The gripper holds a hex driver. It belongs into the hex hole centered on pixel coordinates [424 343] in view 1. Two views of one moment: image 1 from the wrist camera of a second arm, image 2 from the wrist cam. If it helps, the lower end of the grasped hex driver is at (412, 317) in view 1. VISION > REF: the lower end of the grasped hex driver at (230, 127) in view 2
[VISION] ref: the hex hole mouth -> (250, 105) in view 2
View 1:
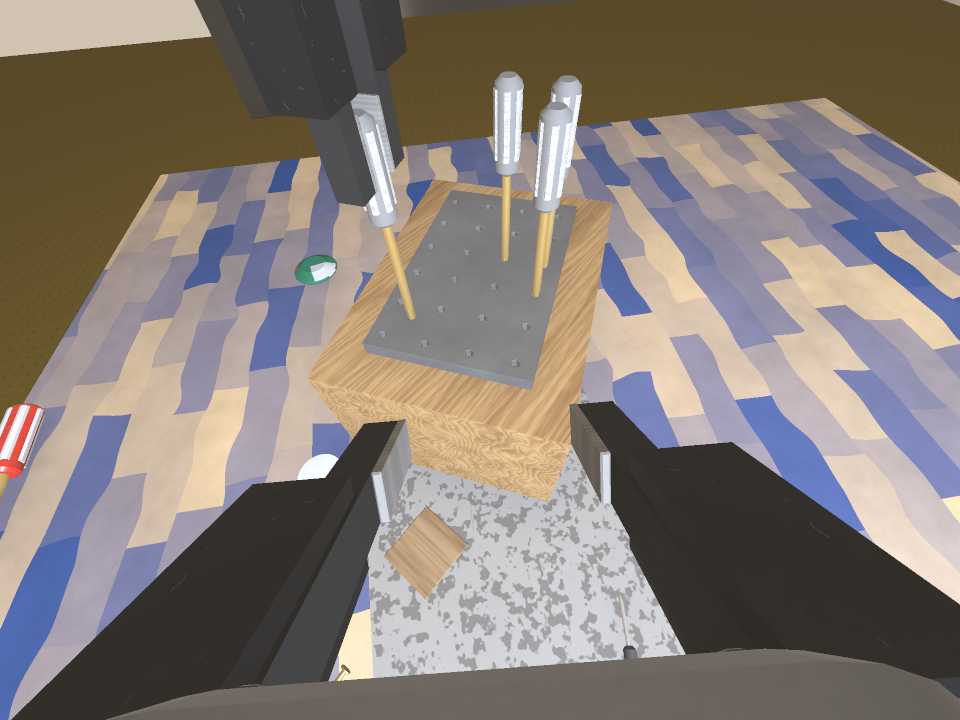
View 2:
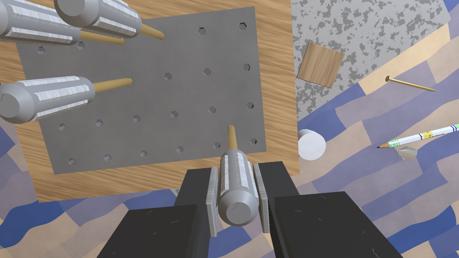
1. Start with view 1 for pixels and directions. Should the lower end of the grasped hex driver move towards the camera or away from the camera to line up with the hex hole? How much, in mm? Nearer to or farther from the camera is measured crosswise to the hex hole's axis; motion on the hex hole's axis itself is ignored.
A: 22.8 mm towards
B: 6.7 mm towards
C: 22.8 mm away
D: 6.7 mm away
A

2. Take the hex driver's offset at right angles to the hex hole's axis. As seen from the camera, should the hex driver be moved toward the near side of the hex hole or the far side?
near

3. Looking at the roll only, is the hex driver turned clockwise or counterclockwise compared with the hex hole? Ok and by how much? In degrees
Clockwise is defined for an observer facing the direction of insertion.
Can't tell exactly from this view: probably between 26° clockwise and 8° counterclockwise. A closer look or another angle would help.

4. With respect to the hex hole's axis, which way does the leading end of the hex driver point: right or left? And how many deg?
0°

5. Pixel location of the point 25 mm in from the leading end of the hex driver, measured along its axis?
(404, 290)

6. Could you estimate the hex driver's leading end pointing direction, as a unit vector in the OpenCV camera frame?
[0.04, 0.56, 0.83]

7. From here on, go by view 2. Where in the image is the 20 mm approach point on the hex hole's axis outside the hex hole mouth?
(252, 110)

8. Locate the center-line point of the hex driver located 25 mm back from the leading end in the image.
(231, 135)

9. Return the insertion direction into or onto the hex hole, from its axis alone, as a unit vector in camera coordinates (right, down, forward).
[-0.01, -0.25, 0.97]

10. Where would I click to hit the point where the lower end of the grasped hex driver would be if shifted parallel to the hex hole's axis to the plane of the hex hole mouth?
(230, 126)

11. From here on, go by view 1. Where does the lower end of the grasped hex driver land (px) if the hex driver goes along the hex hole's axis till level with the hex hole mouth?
(412, 319)
